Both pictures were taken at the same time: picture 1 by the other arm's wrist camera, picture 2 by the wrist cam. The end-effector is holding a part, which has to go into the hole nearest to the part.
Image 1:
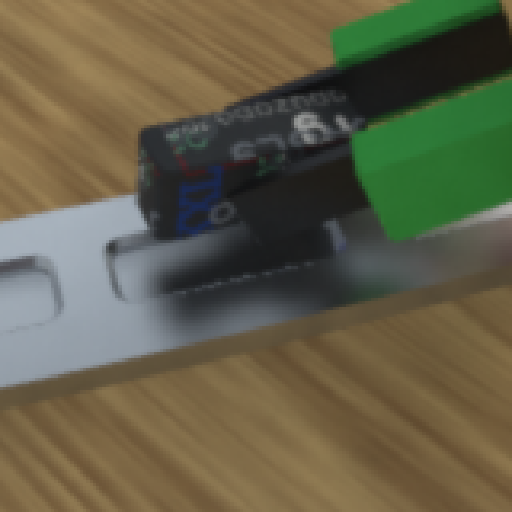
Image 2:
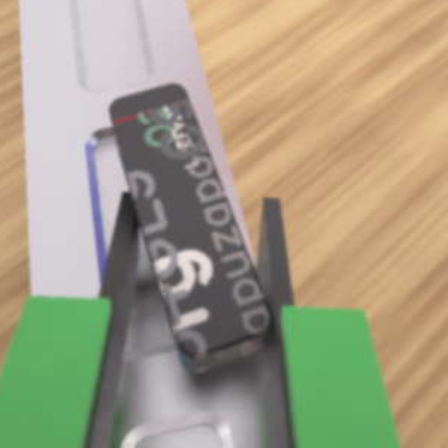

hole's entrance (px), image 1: (225, 247)
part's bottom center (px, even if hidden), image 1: (246, 197)
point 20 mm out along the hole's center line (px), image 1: (224, 190)
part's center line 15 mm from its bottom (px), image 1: (252, 153)
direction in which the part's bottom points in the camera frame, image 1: [-0.16, 0.71, 0.68]
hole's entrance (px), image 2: (140, 225)
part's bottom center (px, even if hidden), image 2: (183, 239)
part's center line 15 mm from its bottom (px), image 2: (183, 217)
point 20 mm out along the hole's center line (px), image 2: (133, 187)
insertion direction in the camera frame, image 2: [-0.01, 0.60, 0.80]
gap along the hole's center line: 6.5 mm
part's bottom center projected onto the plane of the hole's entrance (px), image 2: (184, 250)
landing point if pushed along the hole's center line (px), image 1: (246, 215)
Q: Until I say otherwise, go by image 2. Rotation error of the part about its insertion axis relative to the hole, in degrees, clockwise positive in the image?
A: -7
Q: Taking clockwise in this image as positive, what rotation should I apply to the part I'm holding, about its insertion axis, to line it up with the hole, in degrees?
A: +7°
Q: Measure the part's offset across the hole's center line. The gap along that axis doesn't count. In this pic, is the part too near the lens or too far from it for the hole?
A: Too near
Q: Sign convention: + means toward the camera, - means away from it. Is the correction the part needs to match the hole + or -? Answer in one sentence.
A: The correction is -.
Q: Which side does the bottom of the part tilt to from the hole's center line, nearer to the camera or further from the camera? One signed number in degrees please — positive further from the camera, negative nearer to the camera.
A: +5
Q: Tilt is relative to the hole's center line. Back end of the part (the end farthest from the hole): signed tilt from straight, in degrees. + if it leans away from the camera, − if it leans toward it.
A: -5°
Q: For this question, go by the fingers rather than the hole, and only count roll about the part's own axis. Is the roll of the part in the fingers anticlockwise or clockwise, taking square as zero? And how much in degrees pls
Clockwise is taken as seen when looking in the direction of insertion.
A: anticlockwise, 21 deg
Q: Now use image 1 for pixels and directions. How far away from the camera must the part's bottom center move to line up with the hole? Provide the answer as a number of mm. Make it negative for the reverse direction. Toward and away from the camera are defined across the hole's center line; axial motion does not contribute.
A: -11.3
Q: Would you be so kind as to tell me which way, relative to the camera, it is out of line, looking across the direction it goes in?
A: Away from the camera
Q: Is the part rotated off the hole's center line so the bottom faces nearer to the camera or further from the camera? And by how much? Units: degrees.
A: nearer, 1 deg
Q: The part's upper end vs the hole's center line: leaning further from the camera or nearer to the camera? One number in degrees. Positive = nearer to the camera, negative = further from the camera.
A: -1
